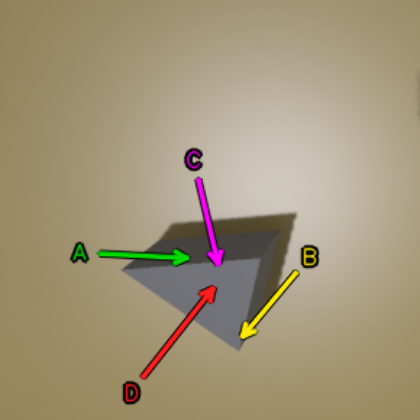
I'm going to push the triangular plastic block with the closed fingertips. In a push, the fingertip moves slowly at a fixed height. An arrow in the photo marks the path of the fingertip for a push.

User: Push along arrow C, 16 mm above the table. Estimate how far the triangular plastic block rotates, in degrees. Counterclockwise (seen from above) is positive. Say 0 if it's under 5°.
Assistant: 0
